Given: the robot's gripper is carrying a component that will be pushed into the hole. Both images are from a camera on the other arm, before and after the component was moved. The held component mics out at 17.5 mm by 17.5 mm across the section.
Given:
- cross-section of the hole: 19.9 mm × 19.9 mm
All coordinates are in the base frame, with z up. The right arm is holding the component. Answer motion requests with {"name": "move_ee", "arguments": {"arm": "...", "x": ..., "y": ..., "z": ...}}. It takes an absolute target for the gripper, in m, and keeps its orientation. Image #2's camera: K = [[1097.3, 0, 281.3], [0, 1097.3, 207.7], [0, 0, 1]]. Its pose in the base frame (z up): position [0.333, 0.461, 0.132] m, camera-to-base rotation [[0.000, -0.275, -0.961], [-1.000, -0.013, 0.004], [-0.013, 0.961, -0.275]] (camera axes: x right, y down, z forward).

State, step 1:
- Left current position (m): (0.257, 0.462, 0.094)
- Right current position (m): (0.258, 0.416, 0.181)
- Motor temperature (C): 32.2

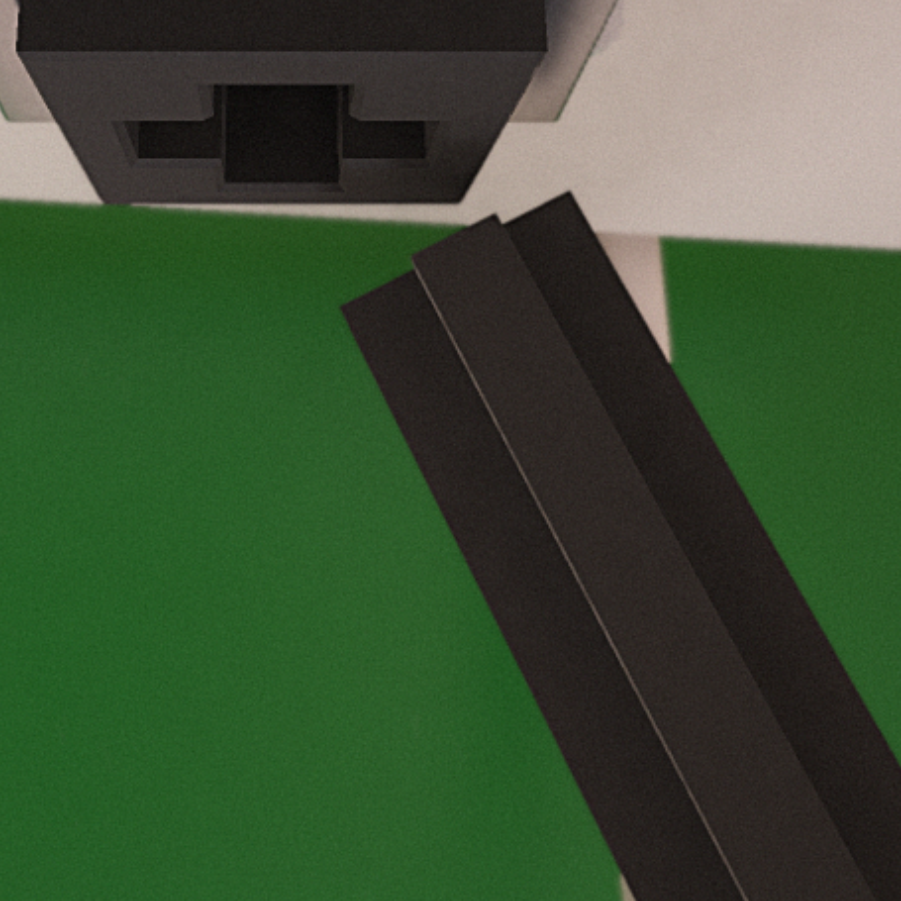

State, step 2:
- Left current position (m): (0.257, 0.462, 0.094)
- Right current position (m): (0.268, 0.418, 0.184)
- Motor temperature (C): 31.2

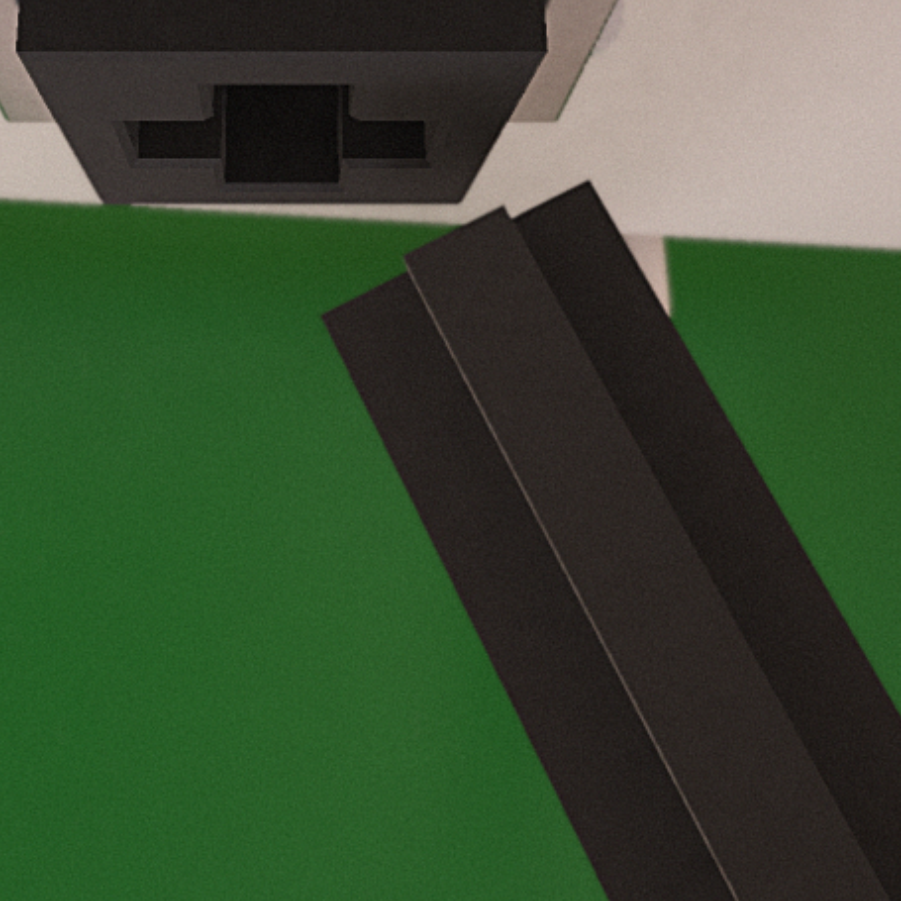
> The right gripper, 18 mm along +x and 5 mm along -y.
{"name": "move_ee", "arguments": {"arm": "right", "x": 0.286, "y": 0.413, "z": 0.184}}
